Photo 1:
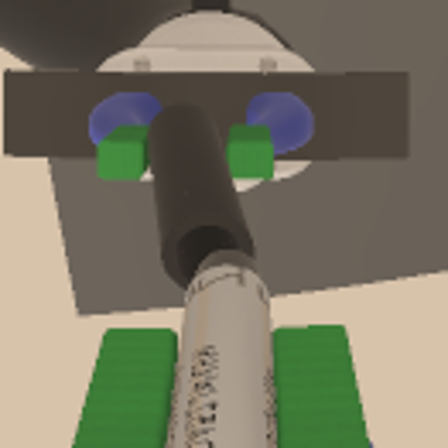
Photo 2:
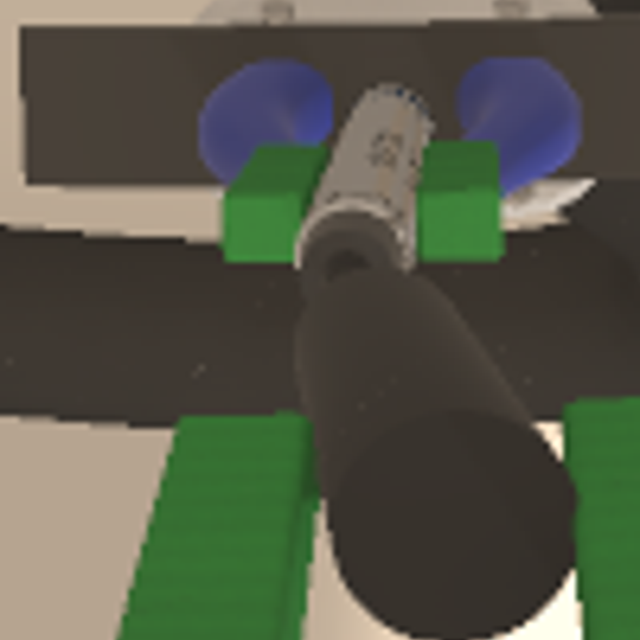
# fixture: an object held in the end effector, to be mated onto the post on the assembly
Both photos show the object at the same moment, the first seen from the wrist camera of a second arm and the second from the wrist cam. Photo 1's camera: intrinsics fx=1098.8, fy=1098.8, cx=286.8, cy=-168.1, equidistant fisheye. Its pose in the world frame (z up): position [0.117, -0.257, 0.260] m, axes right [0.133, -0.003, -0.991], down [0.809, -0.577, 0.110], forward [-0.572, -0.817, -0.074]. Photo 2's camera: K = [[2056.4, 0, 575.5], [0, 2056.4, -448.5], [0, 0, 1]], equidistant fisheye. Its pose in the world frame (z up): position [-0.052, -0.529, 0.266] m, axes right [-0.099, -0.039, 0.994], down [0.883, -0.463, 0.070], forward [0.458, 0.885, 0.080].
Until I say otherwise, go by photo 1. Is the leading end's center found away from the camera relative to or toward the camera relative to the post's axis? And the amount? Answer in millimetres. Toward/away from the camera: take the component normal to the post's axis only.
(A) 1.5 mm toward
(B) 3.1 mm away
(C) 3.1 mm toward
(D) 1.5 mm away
B
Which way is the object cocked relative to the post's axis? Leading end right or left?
right
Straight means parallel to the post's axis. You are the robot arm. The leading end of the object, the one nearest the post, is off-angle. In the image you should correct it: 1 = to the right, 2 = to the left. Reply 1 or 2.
2
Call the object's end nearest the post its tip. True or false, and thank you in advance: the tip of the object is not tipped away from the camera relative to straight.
False
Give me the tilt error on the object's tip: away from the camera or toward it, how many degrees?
Away from the camera, 3°
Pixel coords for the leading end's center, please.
(208, 255)
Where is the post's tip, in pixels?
(229, 264)
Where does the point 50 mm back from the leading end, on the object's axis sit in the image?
(184, 145)
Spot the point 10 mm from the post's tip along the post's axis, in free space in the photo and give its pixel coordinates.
(230, 239)
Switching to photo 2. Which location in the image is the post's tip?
(344, 289)
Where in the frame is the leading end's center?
(379, 349)
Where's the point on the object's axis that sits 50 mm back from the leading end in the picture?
(447, 507)
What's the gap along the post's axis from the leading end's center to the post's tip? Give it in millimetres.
10.3 mm
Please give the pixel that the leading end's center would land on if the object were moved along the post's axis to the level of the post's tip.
(384, 319)
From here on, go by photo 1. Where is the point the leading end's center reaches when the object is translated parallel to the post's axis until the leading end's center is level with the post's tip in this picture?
(205, 282)
